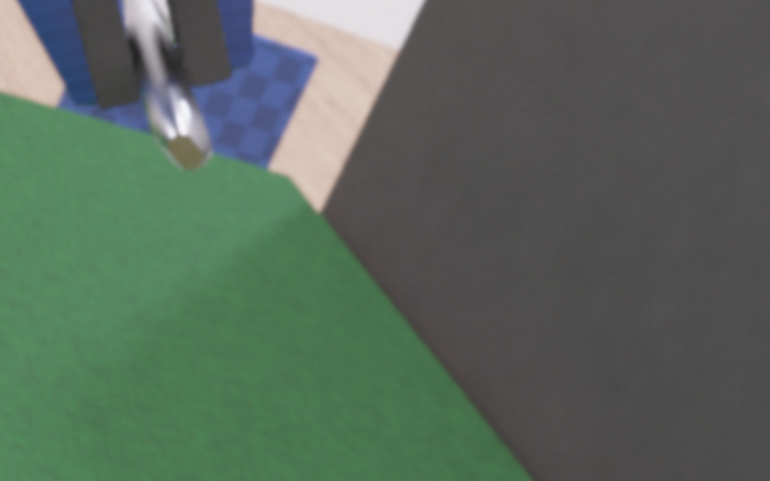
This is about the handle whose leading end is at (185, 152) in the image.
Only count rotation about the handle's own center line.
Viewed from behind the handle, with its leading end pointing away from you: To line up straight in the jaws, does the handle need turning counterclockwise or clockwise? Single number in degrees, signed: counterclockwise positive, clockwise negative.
24

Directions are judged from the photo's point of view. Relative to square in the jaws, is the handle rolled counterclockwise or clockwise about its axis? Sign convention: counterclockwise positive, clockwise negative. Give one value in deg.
24

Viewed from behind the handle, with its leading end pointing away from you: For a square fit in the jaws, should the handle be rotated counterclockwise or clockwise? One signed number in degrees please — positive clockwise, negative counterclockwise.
-24

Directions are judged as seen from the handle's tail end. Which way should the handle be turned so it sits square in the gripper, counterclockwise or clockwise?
counterclockwise

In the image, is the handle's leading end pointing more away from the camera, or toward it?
toward
